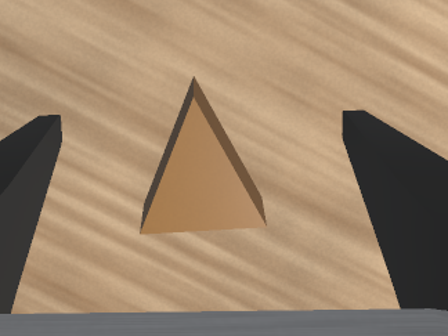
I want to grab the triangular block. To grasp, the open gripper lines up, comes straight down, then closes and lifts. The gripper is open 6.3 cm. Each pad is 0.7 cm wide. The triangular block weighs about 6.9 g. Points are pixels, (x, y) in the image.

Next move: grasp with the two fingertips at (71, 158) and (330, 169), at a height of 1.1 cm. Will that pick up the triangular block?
Yes
